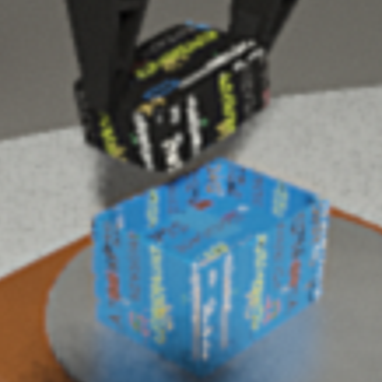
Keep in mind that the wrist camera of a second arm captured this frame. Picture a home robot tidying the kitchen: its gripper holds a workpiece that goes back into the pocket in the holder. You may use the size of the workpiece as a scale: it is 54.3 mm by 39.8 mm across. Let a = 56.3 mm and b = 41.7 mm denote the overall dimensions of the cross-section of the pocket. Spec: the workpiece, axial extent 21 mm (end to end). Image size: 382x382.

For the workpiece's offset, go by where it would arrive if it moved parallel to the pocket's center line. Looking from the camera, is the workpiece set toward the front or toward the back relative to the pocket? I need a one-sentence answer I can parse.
It is set toward the back.
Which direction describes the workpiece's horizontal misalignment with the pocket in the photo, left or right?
Left
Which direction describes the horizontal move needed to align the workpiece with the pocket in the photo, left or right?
Right
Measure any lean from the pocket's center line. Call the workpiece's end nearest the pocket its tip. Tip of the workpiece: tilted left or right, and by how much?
Right by 7°
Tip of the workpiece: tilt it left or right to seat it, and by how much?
Left by 7°
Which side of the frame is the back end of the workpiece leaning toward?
Left
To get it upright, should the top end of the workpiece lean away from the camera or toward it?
away
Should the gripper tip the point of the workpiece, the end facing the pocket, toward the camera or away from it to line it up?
Toward the camera
